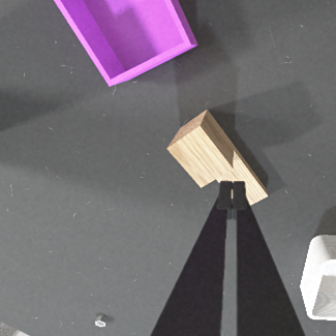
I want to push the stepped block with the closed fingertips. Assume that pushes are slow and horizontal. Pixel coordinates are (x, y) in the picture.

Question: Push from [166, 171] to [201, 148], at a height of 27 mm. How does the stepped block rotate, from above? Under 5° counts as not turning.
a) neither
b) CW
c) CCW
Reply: b
